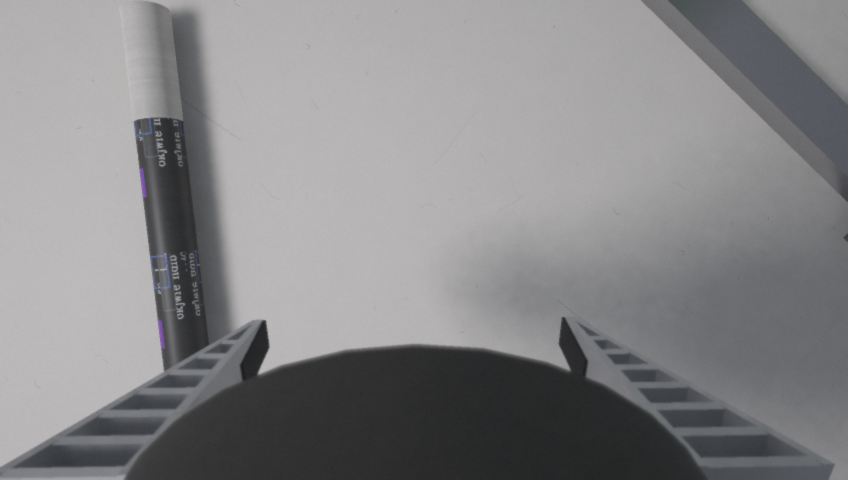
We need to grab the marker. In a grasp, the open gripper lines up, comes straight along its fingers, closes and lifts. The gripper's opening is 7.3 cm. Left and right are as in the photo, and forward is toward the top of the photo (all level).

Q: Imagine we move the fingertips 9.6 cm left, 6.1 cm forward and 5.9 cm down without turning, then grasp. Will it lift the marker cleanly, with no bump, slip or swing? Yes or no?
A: Yes

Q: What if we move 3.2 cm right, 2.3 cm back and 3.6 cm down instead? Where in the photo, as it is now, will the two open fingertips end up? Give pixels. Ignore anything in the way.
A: [401, 376] and [624, 374]

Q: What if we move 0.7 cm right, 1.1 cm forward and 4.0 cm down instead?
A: [323, 272] and [544, 271]

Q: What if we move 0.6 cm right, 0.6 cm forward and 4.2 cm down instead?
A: [322, 288] and [541, 286]

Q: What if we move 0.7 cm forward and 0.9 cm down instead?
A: [277, 298] and [550, 296]

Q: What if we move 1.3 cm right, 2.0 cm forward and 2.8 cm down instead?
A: [336, 246] and [576, 244]

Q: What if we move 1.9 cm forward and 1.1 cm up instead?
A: [253, 261] and [574, 258]

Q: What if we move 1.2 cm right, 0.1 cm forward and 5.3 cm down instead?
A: [344, 296] and [550, 295]

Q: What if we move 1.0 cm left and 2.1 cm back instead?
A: [229, 417] and [519, 414]
